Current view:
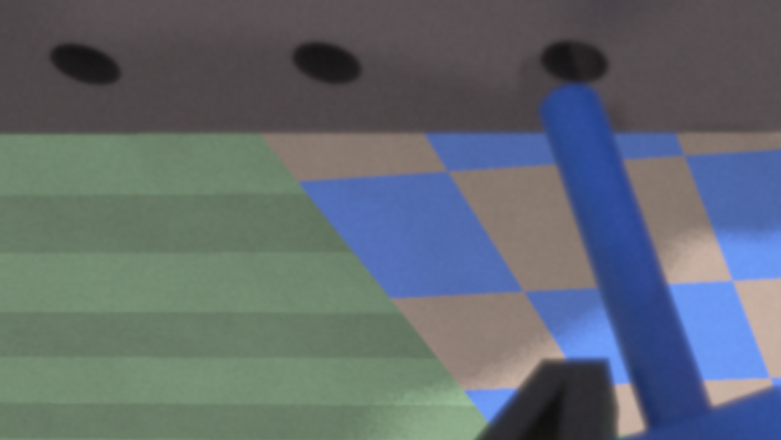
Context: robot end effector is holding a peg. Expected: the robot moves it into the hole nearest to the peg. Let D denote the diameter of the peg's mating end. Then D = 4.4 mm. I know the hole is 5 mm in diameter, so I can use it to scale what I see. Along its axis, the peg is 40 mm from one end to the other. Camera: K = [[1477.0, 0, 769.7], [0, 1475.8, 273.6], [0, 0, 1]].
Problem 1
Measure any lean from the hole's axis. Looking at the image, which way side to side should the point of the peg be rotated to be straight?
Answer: Right
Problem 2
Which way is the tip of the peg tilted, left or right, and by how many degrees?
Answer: Left, 21 degrees
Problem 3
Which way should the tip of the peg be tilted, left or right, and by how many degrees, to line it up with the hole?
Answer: Right, 21 degrees
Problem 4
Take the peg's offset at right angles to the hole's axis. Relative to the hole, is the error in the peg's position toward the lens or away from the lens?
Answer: Toward the lens
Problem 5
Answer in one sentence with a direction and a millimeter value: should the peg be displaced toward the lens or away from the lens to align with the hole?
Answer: It should be displaced 0.7 mm away from the lens.
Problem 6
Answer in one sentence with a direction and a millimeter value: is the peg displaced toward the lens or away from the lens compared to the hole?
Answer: It is displaced 0.7 mm toward the lens.
